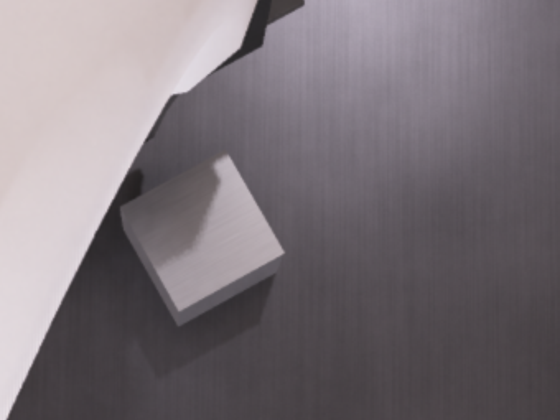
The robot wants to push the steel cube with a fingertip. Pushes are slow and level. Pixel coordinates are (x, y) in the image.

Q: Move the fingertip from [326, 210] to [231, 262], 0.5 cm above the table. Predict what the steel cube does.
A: It slides, and turns clockwise by about 20° (seen from above).
